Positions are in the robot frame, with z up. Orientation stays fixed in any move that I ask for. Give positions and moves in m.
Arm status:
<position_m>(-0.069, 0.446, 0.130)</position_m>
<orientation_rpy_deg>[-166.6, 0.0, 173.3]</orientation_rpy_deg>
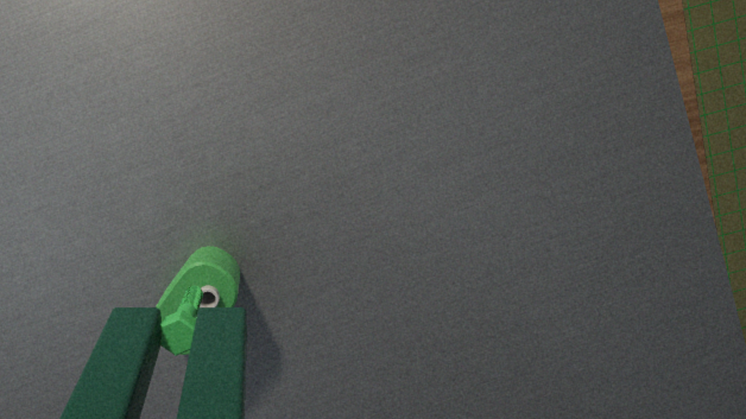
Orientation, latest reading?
[-166.6, 0.0, 173.3]
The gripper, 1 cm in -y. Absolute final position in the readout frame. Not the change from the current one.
(-0.069, 0.436, 0.130)
